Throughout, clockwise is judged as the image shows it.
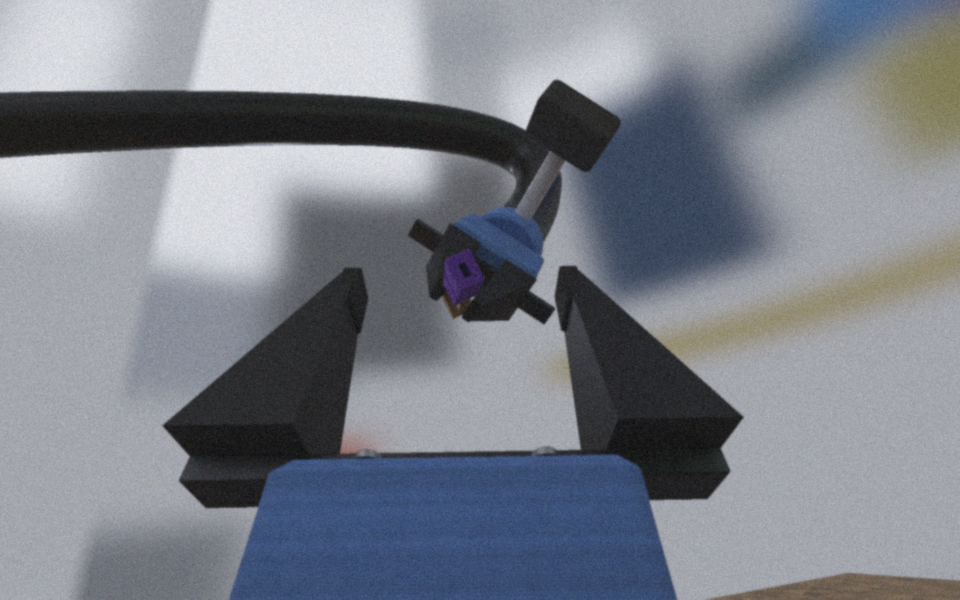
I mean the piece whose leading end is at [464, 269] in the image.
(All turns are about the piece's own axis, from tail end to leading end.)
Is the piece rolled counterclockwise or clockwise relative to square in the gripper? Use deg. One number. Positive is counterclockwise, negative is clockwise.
-30.3

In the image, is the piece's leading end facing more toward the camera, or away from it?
toward
